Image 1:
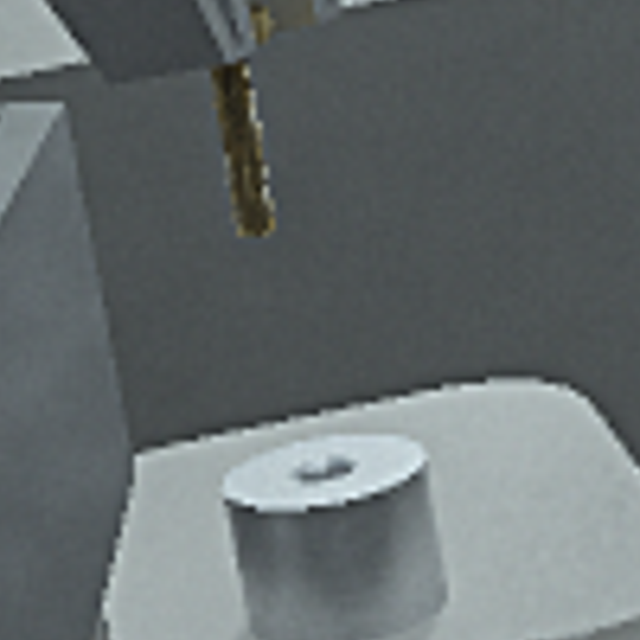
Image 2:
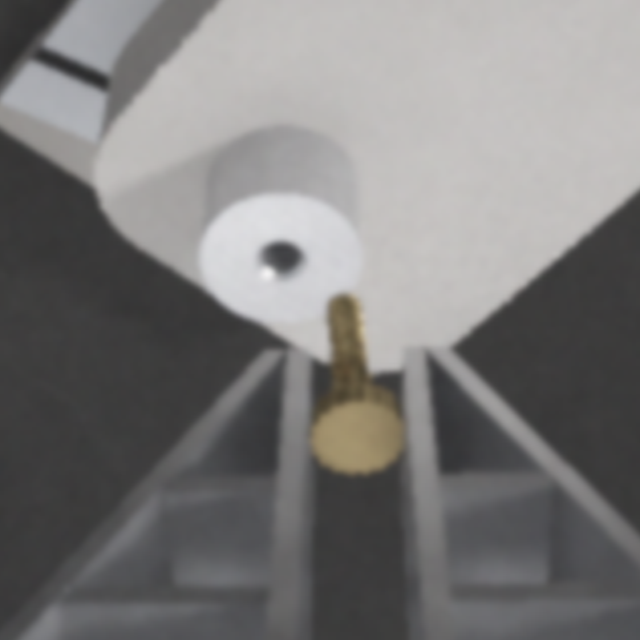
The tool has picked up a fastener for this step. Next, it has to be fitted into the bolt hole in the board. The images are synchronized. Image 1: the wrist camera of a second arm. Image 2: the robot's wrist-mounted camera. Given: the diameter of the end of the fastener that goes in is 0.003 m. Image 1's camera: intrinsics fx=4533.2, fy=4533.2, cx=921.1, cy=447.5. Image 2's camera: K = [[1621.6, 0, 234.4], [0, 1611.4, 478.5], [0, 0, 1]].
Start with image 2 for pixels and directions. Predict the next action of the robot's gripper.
Tilt the fastener's tail end 3.4° left and 2.8° away from the camera, pivoting on its leading end. Move the fastener 5.4 mm left and 7.8 mm away from the camera. Then slide it straight in.
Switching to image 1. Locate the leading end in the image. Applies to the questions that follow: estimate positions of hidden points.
(256, 233)
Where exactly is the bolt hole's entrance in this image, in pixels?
(323, 470)
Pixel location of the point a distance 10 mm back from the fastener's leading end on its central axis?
(233, 100)
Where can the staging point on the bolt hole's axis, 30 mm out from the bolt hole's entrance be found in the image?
(253, 75)
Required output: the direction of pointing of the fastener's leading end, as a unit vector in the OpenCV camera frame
[0.13, 0.96, 0.27]
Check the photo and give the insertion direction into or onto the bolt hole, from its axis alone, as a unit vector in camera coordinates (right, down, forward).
[0.12, 0.93, 0.34]
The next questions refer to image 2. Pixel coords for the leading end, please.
(343, 305)
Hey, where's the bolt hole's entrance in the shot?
(281, 260)
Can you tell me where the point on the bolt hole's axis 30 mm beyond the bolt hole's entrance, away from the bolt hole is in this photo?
(274, 495)
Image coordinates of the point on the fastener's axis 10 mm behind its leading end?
(352, 383)
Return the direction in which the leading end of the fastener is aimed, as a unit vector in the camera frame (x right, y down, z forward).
[-0.02, -0.68, 0.73]
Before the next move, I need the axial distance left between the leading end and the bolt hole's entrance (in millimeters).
15.9
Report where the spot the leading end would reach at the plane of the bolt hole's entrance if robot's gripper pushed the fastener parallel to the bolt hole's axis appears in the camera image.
(341, 191)
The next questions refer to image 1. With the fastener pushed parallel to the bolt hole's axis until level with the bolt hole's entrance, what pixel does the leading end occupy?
(293, 434)
